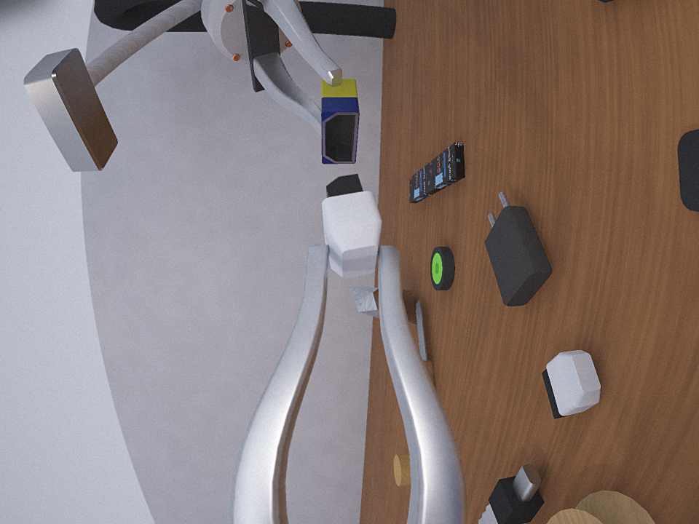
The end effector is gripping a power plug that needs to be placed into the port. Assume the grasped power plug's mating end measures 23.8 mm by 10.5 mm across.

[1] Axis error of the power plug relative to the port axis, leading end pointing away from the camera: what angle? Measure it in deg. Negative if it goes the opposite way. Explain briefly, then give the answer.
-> Leading end at (341, 198)
20 mm back along its center line: (355, 246)
If it were straight, that would be at (344, 247)
The difference has a component of 0.8 px away from the camera
At about 1.73 px/mm, that's 0.8 / 1.73 = 0.5 mm
Its rear end leans asin(0.5 / 20) = 1° that way, so its leading end points toward the camera
=> -1
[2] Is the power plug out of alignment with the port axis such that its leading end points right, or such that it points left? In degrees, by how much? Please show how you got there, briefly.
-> Leading end at (341, 198)
20 mm back along its center line: (355, 246)
If it were straight, that would be at (344, 247)
The difference has a component of 10.8 px right
At about 3.16 px/mm, that's 10.8 / 3.16 = 3.4 mm
Its rear end leans asin(3.4 / 20) = 10° that way, so its leading end points left
=> left, 10 deg
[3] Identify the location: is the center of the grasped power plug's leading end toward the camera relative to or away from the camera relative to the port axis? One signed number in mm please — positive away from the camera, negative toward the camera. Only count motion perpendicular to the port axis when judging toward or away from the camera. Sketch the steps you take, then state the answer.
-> Leading end at (341, 198), port at (339, 139)
Gap along the axis ≈ 29.1 mm
Pushed straight in, it lands at (339, 142)
Its miss has a component of 3.6 px away from the camera
Scale that way ≈ 1.89 px/mm
Offset = 3.6 / 1.89 = 1.9 mm
=> +1.9
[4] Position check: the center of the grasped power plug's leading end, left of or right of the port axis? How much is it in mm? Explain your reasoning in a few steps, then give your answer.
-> Leading end at (341, 198), port at (339, 139)
Gap along the axis ≈ 29.1 mm
Pushed straight in, it lands at (339, 142)
Its miss has a component of 0.5 px left
Scale that way ≈ 2.56 px/mm
Offset = 0.5 / 2.56 = 0.2 mm
=> left, 0.2 mm
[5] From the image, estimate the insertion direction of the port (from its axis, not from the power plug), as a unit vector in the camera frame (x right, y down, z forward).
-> [-0.05, -0.86, 0.52]
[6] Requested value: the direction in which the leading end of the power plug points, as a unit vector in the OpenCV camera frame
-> [-0.22, -0.85, 0.49]
